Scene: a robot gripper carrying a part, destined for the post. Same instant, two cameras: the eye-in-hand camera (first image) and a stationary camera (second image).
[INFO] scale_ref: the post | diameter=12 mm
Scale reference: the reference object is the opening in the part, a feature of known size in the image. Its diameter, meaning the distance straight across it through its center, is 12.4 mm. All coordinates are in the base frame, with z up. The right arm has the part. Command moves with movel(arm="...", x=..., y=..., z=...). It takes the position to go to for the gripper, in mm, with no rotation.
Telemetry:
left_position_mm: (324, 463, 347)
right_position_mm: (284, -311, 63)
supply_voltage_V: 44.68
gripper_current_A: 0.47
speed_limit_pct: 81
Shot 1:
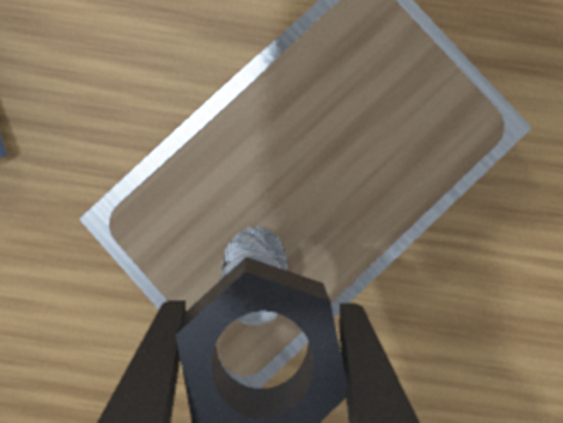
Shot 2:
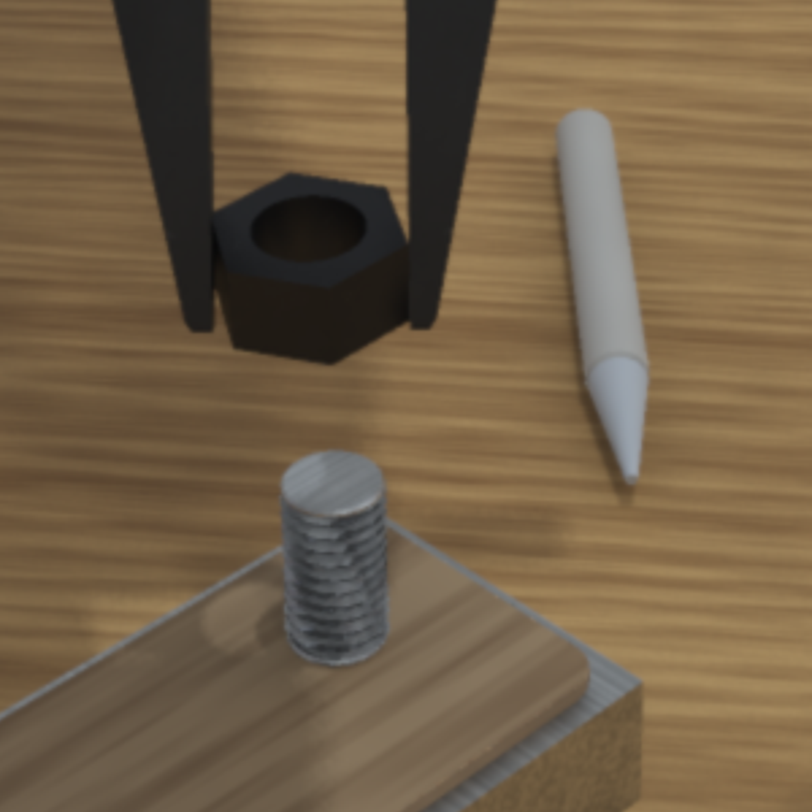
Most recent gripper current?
0.47 A
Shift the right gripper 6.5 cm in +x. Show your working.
Now at (284, -311, 63)
Move by (65, 0, 0)
x: 284 + 65 = 349
y: -311 + 0 = -311
z: 63 + 0 = 63
Answer: movel(arm="right", x=349, y=-311, z=63)
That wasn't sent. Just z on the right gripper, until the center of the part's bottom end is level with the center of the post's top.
movel(arm="right", x=284, y=-311, z=40)
